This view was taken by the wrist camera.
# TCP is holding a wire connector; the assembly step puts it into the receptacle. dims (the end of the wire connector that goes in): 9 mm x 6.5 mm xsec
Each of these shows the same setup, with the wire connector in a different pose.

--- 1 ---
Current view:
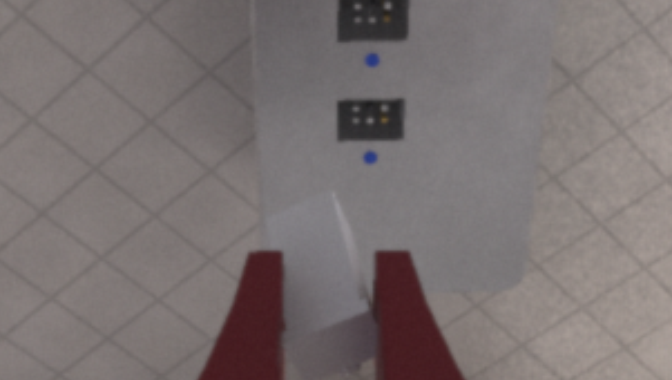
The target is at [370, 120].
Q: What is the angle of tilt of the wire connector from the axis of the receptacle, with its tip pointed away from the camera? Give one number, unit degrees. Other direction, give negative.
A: 0
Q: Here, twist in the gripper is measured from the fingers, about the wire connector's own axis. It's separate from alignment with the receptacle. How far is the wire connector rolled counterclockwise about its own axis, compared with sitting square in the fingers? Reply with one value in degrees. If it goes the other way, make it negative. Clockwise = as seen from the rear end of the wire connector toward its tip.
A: 22
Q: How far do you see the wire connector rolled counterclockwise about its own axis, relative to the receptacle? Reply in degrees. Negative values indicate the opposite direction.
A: 22
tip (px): [307, 220]
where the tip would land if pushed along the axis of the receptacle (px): [304, 122]
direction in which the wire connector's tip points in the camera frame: [-0.12, -0.58, 0.81]

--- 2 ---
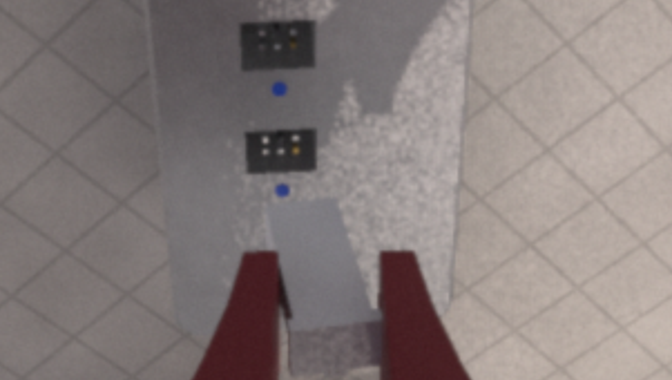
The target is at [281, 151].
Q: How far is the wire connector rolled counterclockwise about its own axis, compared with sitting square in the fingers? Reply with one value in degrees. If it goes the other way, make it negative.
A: 0
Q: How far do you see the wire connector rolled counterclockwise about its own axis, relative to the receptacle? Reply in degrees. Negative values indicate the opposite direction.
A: 0
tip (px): [300, 220]
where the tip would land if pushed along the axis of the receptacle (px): [294, 164]
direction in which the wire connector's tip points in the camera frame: [-0.16, -0.59, 0.79]

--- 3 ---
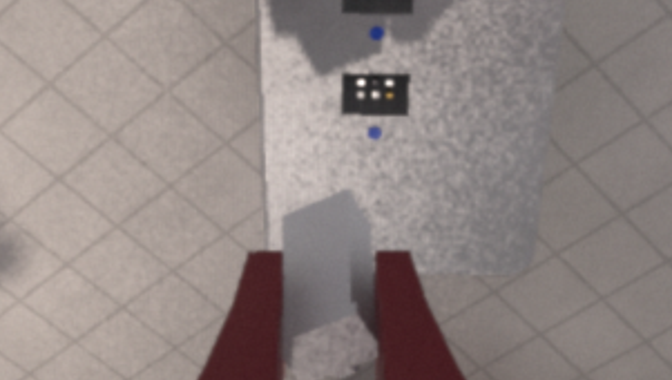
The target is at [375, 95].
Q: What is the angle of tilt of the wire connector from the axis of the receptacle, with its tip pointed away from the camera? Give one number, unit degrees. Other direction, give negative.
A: 0
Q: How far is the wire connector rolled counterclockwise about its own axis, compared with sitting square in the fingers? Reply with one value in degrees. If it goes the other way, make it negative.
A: 28
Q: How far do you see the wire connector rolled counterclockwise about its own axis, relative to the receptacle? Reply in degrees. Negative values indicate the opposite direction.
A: 28
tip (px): [327, 218]
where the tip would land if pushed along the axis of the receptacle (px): [333, 117]
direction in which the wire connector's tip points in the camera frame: [0.02, -0.60, 0.80]

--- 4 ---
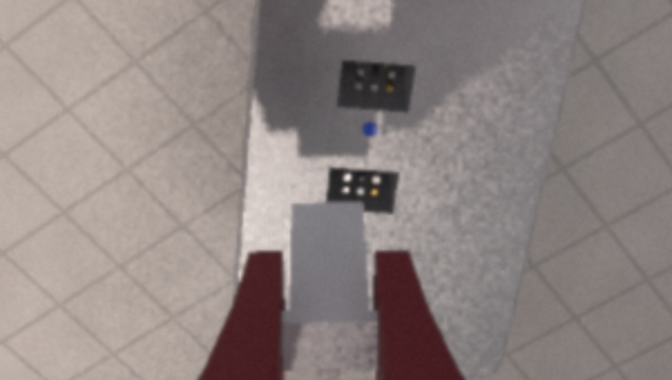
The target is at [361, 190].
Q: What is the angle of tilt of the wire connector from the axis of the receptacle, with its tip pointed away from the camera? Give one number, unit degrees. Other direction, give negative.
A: 0
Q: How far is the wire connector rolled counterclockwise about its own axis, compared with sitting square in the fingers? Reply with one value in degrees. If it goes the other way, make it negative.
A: 0
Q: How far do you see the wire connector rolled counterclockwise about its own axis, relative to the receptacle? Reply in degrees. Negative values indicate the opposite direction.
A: 6
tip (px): [327, 222]
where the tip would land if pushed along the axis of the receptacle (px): [326, 172]
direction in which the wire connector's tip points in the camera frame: [0.01, -0.56, 0.83]

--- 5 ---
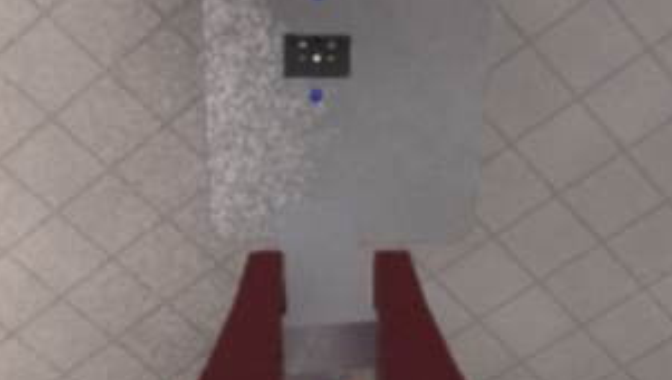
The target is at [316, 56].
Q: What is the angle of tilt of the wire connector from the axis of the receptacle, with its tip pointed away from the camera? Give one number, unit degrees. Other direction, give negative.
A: 0
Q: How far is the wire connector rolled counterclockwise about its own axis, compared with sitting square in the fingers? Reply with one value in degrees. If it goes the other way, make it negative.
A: 1
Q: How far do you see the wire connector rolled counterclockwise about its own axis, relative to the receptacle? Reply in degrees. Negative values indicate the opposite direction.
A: 3
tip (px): [314, 221]
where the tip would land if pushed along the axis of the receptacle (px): [314, 110]
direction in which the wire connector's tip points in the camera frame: [-0.06, -0.57, 0.82]

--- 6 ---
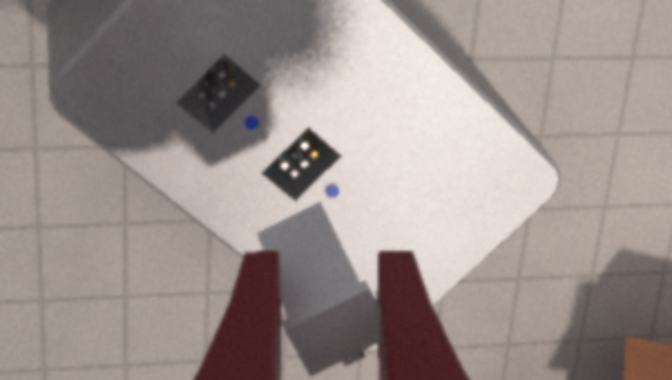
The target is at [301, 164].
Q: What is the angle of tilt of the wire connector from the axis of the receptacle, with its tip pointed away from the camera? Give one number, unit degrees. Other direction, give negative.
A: 2
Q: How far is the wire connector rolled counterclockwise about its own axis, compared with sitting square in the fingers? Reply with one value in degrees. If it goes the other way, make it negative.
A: 24
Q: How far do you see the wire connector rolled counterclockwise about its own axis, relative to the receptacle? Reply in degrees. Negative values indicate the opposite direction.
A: -21
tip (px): [298, 236]
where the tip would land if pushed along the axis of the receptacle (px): [275, 174]
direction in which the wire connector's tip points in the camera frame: [-0.18, -0.42, 0.89]
